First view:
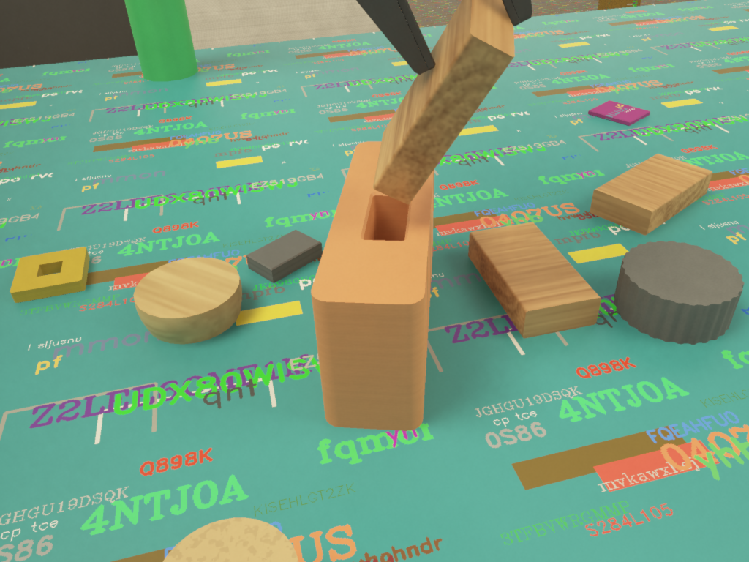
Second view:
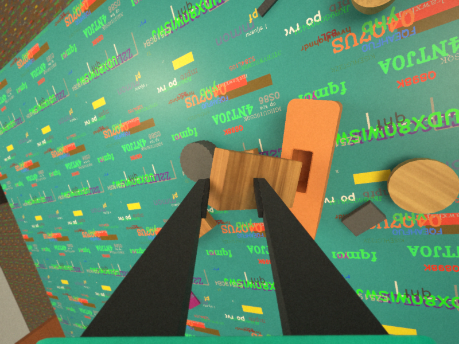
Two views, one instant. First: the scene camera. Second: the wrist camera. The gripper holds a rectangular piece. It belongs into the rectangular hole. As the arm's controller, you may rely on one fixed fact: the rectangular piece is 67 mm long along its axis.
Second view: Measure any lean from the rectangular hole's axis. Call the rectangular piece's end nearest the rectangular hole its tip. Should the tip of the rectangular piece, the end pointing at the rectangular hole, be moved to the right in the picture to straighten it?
No
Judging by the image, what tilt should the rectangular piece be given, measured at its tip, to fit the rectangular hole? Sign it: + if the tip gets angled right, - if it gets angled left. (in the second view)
-27°
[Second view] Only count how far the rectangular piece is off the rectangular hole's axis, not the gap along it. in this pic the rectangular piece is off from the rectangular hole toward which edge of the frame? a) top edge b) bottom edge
b
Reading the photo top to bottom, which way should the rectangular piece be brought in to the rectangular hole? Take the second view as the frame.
Toward the top
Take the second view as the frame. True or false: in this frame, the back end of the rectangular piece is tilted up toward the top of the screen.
True
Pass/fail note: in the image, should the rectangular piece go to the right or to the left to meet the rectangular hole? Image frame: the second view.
To the right
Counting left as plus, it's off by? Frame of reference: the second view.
3 mm
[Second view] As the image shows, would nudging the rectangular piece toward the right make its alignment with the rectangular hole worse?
No
